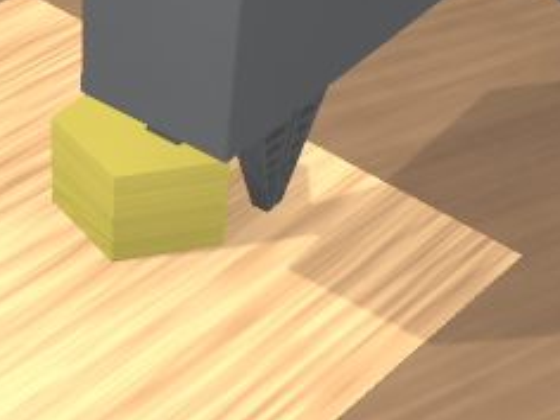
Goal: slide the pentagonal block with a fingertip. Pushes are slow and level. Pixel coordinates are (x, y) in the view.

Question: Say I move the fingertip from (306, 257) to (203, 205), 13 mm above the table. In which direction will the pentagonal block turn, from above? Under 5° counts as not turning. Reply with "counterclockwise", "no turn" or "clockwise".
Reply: no turn

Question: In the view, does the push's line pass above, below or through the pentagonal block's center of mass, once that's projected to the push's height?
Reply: Through it

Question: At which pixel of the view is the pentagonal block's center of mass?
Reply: (148, 164)
